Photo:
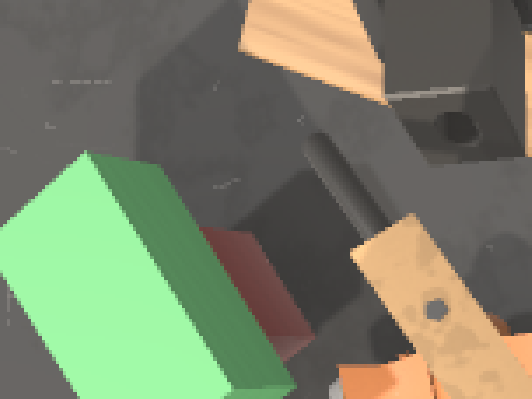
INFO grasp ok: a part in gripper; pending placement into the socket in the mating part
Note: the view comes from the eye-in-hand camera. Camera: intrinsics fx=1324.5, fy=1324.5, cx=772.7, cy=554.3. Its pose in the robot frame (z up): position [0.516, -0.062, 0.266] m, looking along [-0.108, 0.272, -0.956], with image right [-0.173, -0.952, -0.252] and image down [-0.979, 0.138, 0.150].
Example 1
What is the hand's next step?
Tilt the part's rear end 30 degrees left and 12 degrees farther from the camera, pivoting on its tip. Twist it 4 degrees counterclockwise, as seen from its rear end. Shift the part 13.8 mm right. Then push it straight in.
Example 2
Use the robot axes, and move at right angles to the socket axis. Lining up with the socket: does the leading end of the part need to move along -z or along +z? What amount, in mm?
7.0 mm -z
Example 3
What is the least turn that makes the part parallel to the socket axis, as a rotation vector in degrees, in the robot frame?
[-11, 7, -29]
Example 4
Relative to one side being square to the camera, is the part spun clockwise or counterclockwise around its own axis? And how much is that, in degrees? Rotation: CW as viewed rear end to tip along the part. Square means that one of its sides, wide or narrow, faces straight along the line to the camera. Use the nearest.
Can't tell exactly from this view: somewhere between 15 degrees clockwise and 13 degrees counterclockwise. A closer look or another angle would help.
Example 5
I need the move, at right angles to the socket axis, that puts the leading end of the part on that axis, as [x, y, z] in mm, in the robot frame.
[-2.7, -11.6, -7.0]
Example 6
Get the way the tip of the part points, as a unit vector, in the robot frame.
[0.84, 0.51, -0.19]
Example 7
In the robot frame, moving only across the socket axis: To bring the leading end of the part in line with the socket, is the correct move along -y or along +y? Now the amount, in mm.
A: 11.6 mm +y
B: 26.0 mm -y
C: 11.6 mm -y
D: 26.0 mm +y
C
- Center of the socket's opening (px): [458, 130]
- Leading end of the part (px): [320, 150]
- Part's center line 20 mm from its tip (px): [422, 294]
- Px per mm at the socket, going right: 9.7
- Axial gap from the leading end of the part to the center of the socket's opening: 3.6 mm
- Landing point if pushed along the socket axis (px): [320, 118]
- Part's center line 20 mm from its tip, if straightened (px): [318, 332]
